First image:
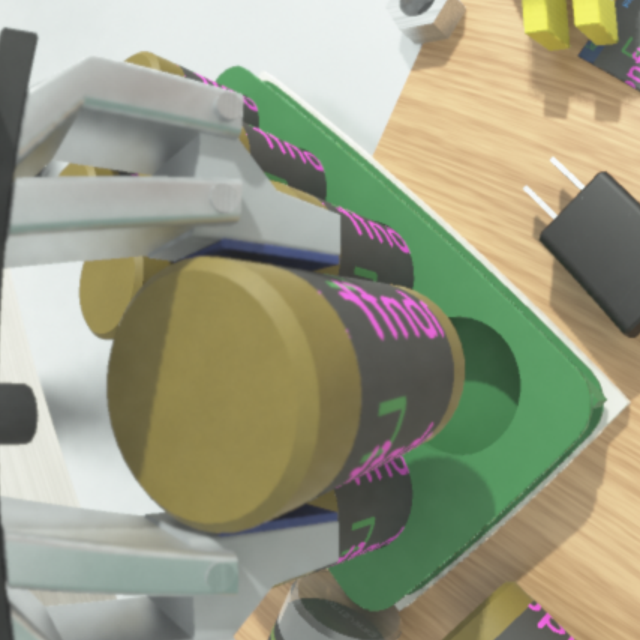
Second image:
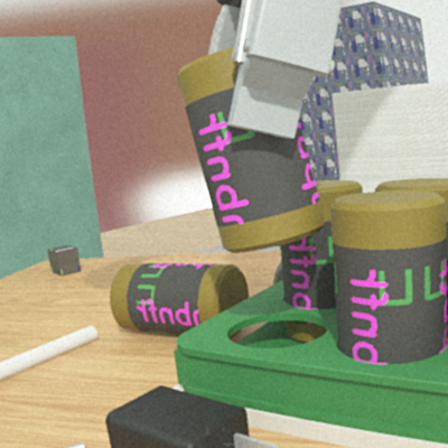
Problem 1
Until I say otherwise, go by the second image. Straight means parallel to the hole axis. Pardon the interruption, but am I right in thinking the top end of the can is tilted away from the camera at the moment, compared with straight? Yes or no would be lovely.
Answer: Yes

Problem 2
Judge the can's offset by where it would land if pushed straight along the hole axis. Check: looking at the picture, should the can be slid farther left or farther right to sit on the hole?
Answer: Farther left

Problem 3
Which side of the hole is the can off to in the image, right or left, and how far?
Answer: Right, 1.9 mm

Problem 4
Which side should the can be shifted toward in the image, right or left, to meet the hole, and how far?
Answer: Left, 1.9 mm

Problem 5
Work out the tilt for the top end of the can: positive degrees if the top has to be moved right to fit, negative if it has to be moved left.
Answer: +9°

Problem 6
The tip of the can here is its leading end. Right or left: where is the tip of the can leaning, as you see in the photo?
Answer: right

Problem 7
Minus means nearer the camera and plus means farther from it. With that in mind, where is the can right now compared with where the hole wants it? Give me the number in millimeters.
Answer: -3.9 mm
